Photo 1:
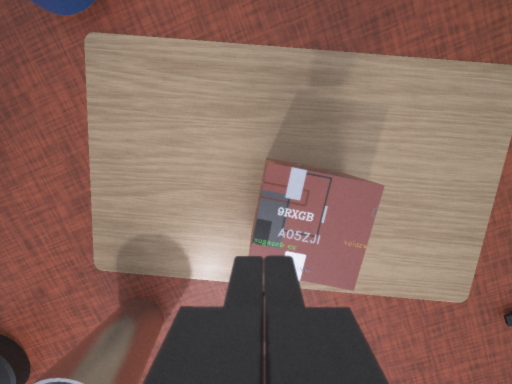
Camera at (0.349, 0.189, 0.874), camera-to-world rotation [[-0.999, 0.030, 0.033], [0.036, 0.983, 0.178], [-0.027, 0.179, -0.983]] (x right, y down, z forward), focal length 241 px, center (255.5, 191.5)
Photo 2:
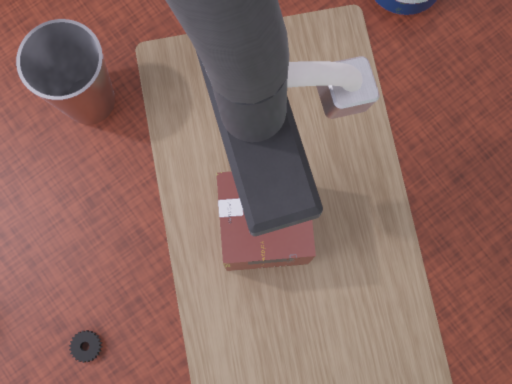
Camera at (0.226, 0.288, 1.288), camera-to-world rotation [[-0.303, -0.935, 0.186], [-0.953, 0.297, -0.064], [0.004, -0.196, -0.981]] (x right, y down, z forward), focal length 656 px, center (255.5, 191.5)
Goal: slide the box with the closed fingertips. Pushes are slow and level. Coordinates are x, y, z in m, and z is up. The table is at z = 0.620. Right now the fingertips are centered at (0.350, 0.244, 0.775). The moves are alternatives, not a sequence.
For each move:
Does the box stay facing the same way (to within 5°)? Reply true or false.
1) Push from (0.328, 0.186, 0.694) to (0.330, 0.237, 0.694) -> false
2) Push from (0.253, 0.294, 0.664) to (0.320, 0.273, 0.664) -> false
